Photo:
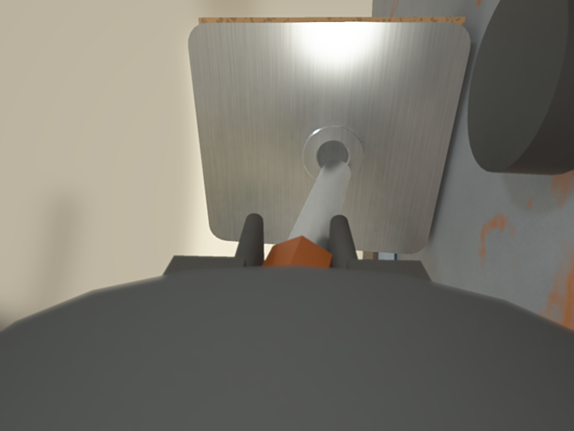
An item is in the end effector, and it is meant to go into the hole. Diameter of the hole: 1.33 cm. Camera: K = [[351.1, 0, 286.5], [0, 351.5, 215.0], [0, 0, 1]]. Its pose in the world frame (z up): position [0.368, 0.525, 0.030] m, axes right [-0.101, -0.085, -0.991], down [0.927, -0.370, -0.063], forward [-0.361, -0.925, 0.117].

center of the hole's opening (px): (333, 156)
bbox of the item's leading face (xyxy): [321, 159, 350, 187]
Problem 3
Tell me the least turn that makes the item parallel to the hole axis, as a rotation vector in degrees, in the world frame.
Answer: [-5, 6, 2]
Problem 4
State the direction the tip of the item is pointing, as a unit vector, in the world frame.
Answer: [-0.77, -0.62, -0.13]
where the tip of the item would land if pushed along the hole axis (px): (335, 171)
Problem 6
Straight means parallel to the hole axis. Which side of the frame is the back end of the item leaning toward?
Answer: Left
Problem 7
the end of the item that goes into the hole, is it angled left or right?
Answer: right
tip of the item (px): (335, 173)
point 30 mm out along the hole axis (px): (331, 183)
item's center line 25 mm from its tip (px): (326, 198)
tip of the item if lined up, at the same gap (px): (332, 158)
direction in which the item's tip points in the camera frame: [0.26, -0.48, 0.84]
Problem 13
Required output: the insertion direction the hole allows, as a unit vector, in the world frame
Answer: [-0.76, -0.65, 0.00]
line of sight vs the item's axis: 24°
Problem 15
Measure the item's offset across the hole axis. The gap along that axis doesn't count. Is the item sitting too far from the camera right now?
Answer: Yes
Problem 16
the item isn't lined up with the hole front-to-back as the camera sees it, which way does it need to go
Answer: forward, toward the camera
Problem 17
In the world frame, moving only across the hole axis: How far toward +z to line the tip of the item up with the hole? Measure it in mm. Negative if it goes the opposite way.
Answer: 2
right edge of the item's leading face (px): (350, 174)
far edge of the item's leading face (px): (335, 187)
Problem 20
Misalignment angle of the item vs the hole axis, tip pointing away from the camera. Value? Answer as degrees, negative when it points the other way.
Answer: -2
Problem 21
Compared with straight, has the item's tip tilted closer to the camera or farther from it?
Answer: Closer to the camera.
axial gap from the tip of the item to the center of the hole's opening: 3 mm
